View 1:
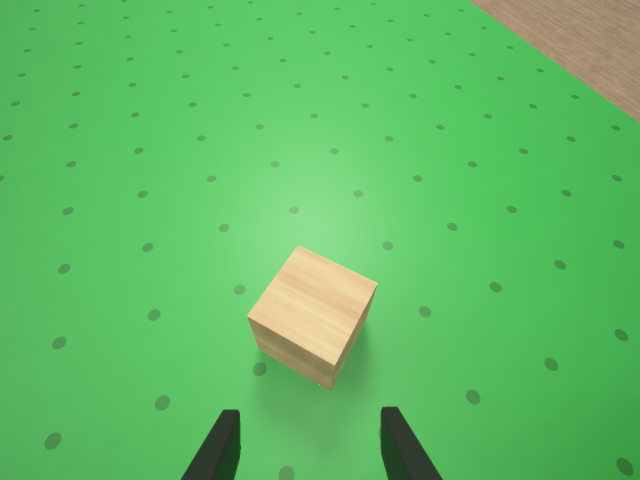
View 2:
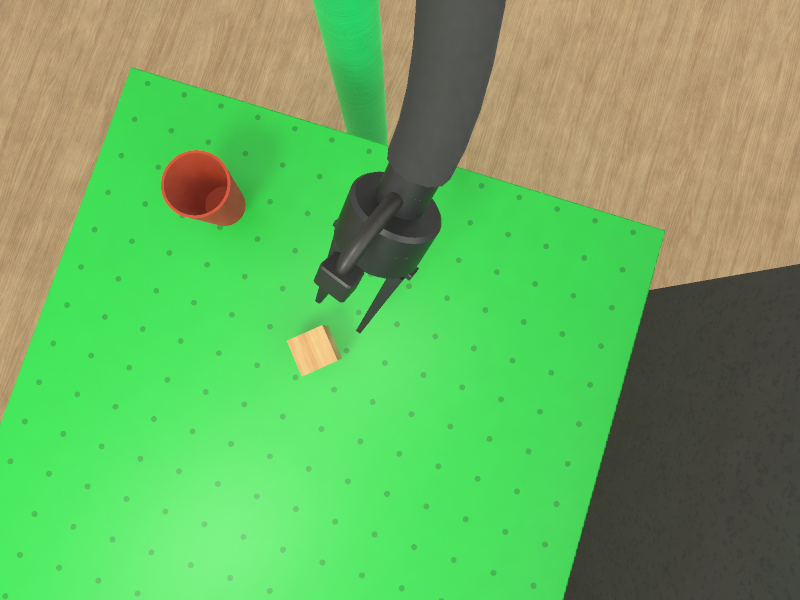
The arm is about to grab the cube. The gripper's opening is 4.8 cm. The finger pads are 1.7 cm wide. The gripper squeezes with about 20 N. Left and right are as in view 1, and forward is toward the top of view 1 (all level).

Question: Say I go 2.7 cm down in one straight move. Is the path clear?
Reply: Yes.
